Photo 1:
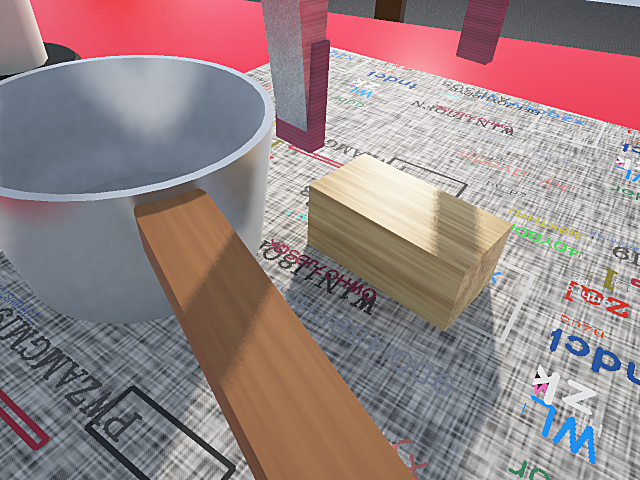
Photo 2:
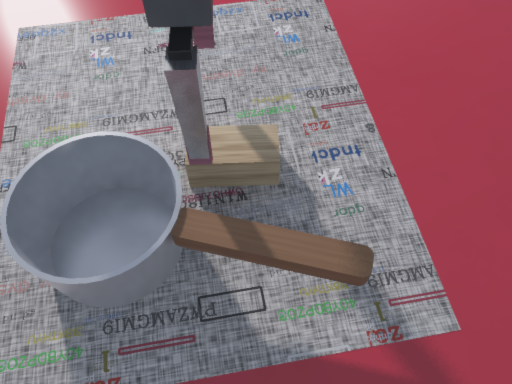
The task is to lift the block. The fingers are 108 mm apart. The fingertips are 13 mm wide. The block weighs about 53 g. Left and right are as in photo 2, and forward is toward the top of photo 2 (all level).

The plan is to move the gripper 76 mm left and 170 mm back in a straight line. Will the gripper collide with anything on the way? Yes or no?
No
